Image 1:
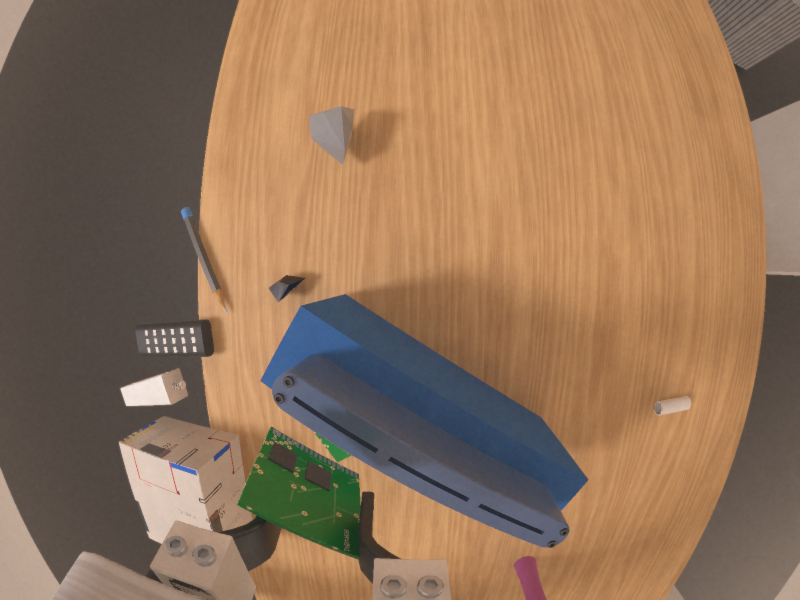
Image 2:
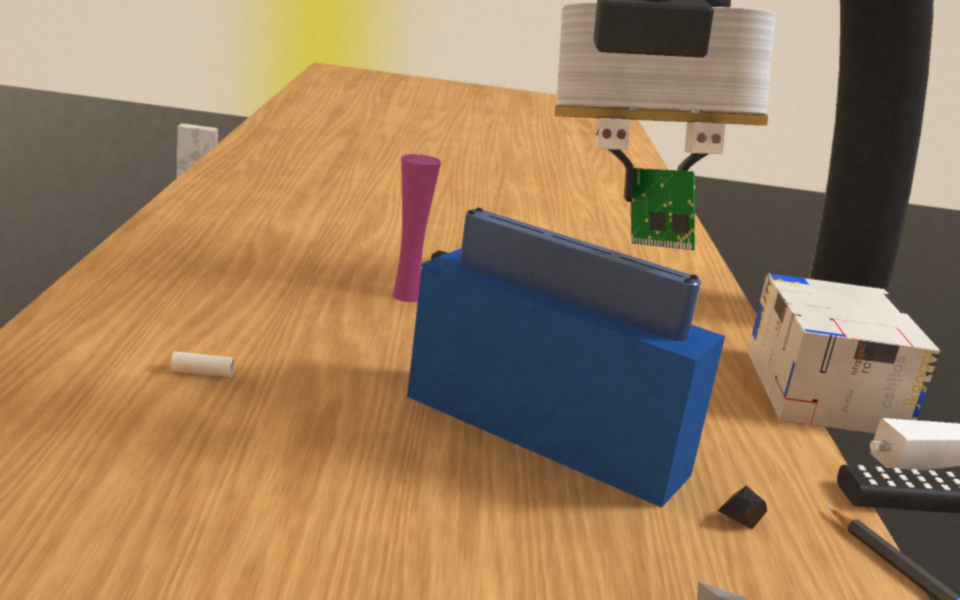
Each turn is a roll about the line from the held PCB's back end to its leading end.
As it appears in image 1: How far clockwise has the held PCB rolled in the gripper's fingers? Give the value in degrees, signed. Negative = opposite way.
30.6
